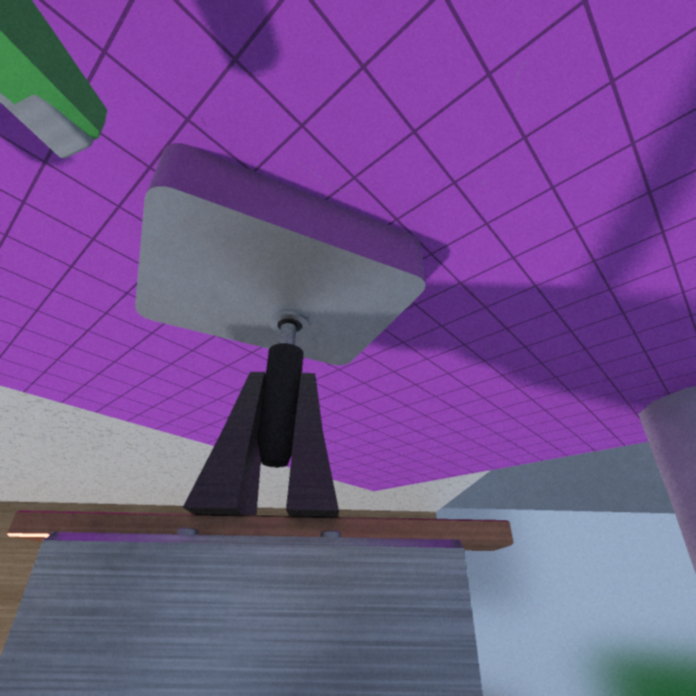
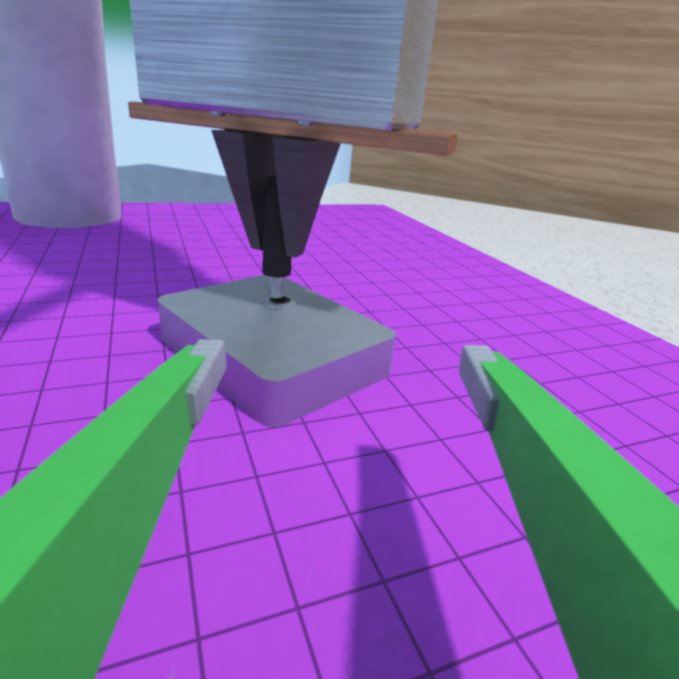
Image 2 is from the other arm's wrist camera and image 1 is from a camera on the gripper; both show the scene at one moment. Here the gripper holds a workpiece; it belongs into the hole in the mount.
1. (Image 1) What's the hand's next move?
Shift the workpiece 3 mm to the far side. Then slide it straight in.
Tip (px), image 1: (288, 325)
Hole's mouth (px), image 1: (289, 325)
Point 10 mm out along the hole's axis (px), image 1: (287, 349)
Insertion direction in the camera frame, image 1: [0.01, -0.85, 0.53]
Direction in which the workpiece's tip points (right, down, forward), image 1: [0.01, -0.85, 0.53]
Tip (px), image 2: (276, 297)
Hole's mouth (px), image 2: (279, 299)
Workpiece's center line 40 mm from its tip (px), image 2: (278, 201)
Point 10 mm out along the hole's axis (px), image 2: (280, 278)
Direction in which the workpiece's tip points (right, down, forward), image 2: [-0.08, 0.89, 0.45]
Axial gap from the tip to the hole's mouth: 2 mm
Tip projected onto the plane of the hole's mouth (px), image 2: (276, 302)
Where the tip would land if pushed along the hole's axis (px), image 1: (289, 320)
